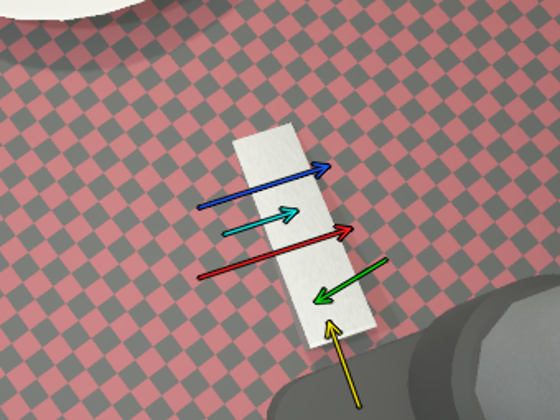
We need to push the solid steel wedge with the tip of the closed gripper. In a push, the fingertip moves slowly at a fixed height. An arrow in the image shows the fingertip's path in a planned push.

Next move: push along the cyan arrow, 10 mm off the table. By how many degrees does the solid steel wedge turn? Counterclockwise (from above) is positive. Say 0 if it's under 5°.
-22

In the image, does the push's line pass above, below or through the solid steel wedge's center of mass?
Above it

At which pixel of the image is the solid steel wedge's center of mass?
(309, 259)

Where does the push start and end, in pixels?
From (224, 234) to (295, 211)
